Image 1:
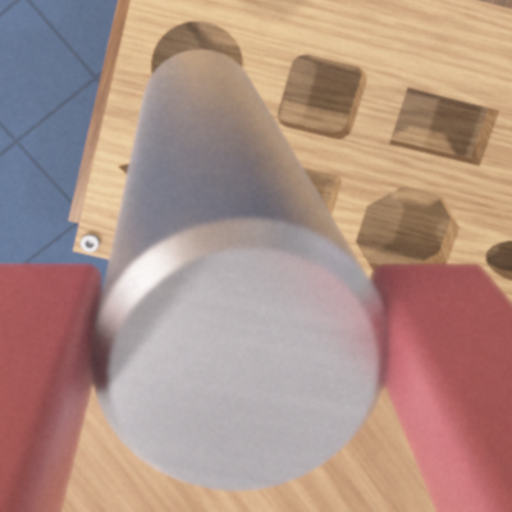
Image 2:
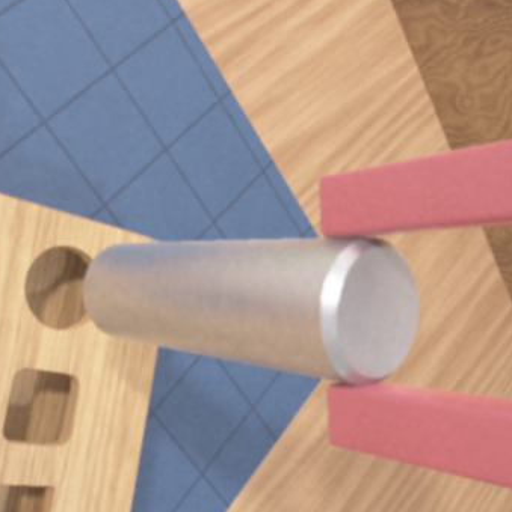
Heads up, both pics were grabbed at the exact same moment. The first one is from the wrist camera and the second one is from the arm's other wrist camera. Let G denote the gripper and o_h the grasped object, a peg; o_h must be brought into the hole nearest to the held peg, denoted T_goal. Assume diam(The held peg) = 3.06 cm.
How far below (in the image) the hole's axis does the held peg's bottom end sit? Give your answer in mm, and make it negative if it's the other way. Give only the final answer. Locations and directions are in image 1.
0
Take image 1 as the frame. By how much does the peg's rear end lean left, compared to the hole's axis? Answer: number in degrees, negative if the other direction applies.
-3
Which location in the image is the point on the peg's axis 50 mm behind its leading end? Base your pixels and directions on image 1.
(211, 177)
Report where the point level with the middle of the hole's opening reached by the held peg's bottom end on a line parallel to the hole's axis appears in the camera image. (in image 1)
(200, 68)
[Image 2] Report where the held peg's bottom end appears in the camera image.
(122, 290)
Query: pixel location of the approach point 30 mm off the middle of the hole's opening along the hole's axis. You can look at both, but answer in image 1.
(196, 90)
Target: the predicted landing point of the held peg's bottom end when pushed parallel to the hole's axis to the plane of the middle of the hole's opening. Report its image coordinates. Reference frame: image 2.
(64, 290)
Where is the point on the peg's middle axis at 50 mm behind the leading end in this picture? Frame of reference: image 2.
(223, 298)
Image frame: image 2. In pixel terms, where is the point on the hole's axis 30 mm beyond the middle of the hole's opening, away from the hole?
(104, 287)
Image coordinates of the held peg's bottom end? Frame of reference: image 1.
(199, 103)
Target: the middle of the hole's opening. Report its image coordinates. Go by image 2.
(65, 288)
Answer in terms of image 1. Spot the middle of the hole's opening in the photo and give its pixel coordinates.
(197, 66)
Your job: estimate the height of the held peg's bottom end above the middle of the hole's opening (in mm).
43 mm
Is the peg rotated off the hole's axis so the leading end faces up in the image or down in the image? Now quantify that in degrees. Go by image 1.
down, 1°
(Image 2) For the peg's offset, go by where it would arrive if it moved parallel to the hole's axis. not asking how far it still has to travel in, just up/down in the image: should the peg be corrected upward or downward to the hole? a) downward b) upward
b
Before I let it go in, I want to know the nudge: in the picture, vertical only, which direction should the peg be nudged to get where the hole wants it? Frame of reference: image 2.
Up
